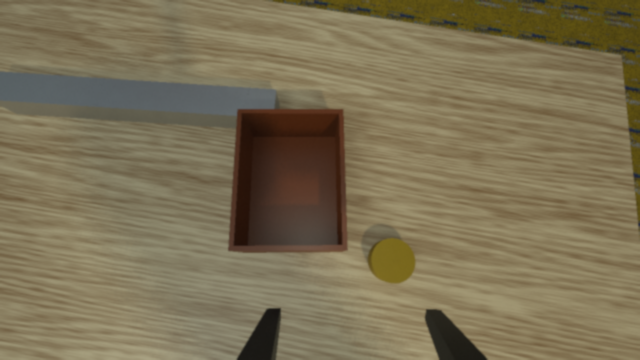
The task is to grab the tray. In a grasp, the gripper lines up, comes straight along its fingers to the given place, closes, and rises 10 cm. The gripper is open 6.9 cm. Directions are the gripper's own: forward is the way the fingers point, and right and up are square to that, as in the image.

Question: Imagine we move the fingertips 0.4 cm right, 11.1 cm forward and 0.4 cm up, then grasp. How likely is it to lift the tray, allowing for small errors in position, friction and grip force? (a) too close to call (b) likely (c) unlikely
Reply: a

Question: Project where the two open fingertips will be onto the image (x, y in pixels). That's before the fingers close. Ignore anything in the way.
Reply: (301, 206) and (386, 207)
